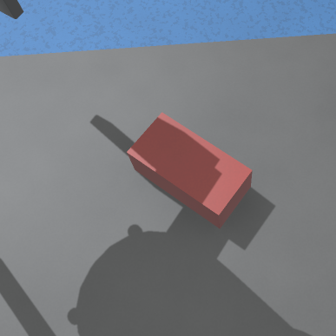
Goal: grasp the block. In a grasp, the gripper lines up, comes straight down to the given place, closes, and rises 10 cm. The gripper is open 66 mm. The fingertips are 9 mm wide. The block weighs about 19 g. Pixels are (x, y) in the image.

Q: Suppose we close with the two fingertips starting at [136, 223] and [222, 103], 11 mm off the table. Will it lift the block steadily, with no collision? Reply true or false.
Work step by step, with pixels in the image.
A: Way in: clear.
The fingers overlap it by 8 mm from their tips.
Width at the pads: 23 mm
Once gripped, the pads press on it head-on.
Weight: about 19 g
Center of mass: [190, 170], 5 mm horizontally from the middle of where it's gripped
The pads can hold that.
Answer: true
